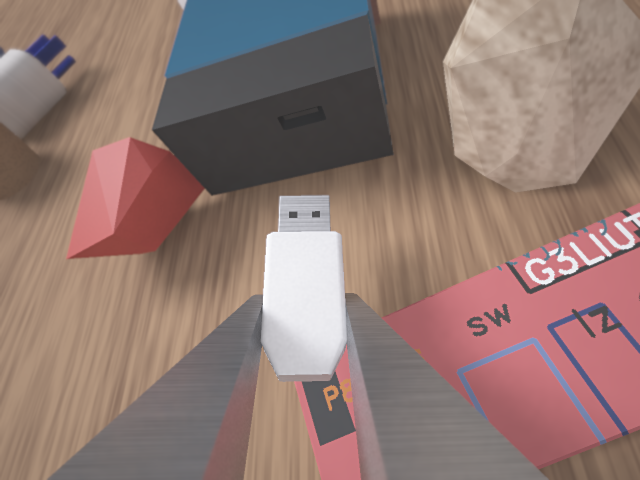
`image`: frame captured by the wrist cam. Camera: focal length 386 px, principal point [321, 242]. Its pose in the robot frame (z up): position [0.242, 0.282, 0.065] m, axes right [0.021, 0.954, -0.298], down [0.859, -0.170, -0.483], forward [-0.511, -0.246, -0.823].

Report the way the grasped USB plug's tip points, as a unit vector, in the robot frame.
[-1.00, 0.00, 0.00]
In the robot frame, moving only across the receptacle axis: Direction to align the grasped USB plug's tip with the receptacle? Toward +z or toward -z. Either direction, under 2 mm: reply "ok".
+z
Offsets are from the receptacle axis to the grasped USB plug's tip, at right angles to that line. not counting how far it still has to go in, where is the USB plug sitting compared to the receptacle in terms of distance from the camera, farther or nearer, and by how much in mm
farther, 4.2 mm
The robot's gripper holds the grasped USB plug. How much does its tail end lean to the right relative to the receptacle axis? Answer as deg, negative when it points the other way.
0
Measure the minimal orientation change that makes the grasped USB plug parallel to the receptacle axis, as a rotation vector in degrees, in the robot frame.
[0, 0, 0]
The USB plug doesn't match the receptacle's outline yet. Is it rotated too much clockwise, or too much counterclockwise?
It's rotated too much clockwise.
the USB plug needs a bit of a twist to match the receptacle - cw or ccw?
ccw
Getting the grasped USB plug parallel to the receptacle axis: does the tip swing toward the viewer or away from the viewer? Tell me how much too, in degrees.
0°
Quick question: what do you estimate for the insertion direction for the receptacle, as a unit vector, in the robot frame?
[-1.00, 0.00, 0.00]
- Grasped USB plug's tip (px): [304, 200]
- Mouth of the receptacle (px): [301, 118]
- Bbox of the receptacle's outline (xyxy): [276, 105, 326, 130]
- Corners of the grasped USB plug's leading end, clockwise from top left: [279, 195], [329, 194], [328, 205], [281, 206]
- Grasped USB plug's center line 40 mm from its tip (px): [304, 367]
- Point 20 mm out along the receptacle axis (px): [301, 175]
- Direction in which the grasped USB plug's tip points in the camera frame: [-0.02, -0.86, 0.51]
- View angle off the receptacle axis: 41°
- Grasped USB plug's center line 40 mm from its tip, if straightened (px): [304, 367]
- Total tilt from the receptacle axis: 0°
